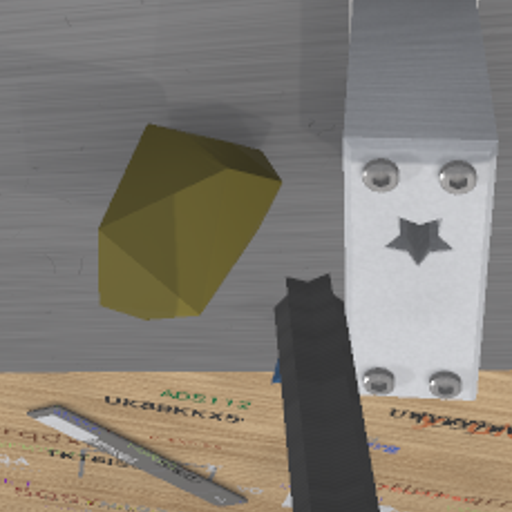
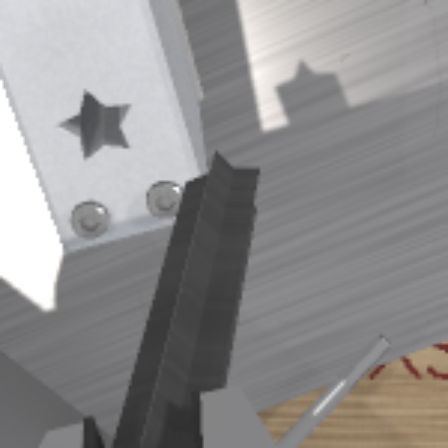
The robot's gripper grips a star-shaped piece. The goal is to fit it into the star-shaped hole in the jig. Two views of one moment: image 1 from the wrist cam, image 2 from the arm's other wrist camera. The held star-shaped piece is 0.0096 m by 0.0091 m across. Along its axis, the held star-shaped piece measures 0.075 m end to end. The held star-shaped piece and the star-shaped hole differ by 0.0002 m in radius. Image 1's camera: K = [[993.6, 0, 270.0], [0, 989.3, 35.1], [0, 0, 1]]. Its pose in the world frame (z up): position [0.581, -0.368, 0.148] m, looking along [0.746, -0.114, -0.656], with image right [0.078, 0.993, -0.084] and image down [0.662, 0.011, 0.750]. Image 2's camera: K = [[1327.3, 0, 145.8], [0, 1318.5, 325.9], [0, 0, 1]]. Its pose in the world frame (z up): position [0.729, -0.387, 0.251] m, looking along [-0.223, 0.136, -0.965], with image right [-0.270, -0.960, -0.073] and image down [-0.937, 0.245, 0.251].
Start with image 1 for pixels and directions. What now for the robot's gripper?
Swing the star-shaped piece's tail end 10 deg left, pivoting on its leading end. Move the star-shaped piece 15.6 mm right and 4.8 mm farther from the camera. Then guide it straight in.

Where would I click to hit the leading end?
[308, 295]

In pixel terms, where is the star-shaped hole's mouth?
[419, 240]

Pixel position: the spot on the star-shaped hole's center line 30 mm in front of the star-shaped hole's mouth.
[424, 403]

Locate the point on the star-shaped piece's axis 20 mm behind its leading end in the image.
[324, 418]

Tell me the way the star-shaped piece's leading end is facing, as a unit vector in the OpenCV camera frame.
[-0.07, -0.52, 0.85]

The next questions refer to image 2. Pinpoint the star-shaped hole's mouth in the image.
[97, 126]

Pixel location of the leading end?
[226, 185]

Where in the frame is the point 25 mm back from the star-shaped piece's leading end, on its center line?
[202, 289]

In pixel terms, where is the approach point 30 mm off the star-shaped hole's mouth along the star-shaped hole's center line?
[92, 227]

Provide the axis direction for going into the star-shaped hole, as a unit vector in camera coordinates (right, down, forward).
[-0.01, -0.52, 0.85]

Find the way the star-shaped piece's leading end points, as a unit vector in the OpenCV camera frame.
[0.15, -0.55, 0.82]

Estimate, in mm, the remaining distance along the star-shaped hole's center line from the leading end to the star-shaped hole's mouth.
17.3 mm

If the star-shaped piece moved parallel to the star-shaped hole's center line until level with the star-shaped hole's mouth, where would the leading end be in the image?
[218, 130]

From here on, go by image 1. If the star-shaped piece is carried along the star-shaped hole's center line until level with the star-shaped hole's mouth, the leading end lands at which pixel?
[316, 211]
